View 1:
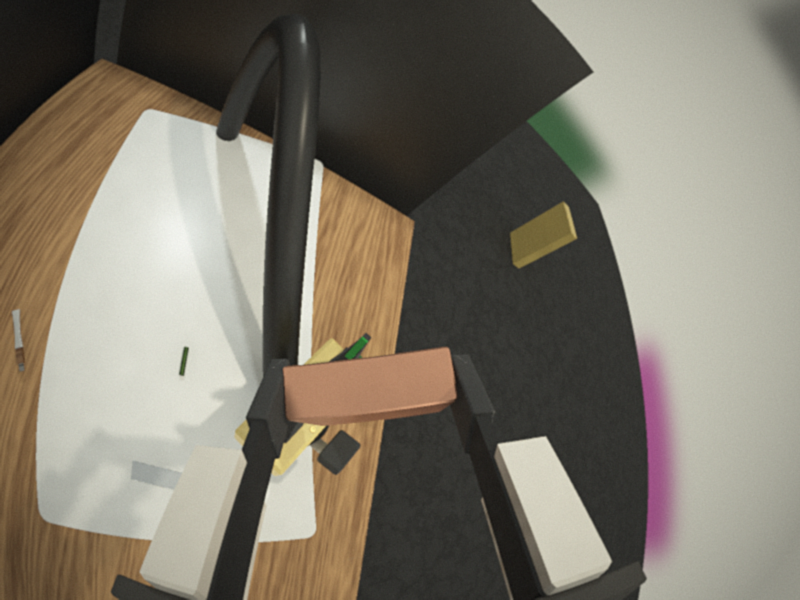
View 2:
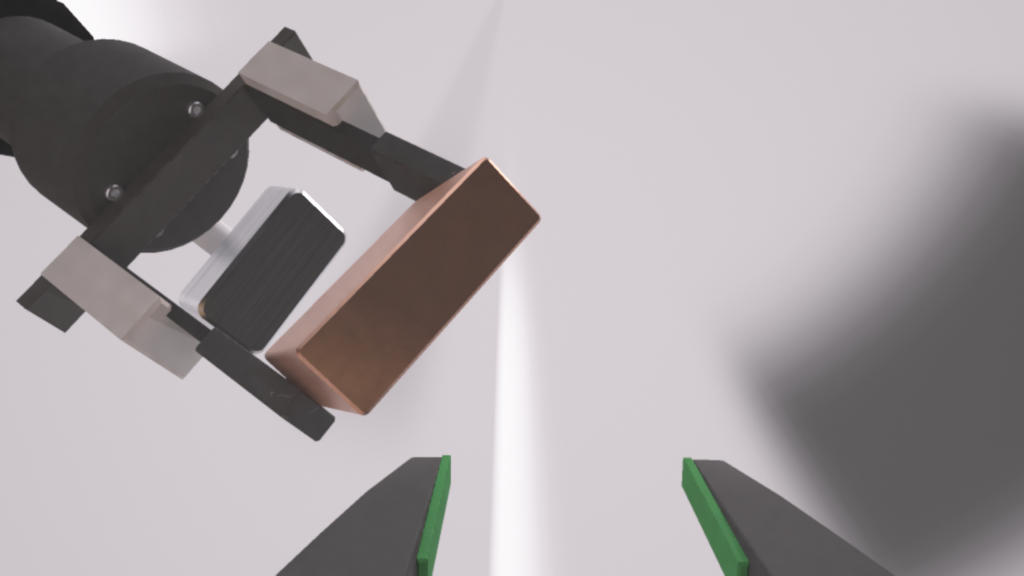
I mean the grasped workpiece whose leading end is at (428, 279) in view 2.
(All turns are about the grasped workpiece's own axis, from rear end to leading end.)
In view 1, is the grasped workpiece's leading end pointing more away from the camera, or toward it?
Away
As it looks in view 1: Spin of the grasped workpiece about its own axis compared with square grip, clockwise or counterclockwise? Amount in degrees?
5° counterclockwise
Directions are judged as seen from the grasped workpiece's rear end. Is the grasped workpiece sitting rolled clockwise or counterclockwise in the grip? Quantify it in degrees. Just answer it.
5° counterclockwise
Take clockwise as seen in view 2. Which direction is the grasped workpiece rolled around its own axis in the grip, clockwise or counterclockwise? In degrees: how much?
5° clockwise
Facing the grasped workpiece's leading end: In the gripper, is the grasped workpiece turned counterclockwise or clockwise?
Clockwise
